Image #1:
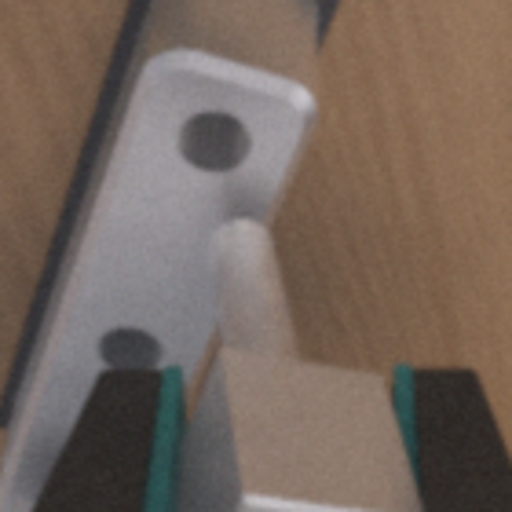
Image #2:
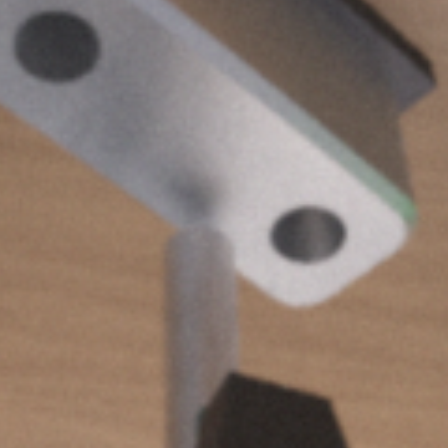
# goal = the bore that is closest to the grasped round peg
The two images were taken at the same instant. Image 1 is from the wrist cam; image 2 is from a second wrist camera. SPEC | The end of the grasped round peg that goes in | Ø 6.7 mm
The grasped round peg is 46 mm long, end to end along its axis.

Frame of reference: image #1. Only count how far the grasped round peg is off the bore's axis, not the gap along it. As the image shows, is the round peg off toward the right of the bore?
Yes
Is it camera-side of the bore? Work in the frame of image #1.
No.
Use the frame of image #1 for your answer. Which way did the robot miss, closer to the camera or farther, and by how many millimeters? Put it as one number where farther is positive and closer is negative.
+10.2 mm
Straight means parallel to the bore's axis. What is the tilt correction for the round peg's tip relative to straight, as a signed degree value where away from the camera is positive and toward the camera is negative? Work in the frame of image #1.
-6°
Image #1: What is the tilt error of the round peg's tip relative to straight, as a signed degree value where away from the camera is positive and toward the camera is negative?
+6°
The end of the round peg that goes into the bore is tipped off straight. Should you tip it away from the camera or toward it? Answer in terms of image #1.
toward
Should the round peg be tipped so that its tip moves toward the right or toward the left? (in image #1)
Its tip should move toward the right.
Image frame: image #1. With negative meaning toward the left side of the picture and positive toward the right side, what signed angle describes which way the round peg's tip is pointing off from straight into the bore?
-9°
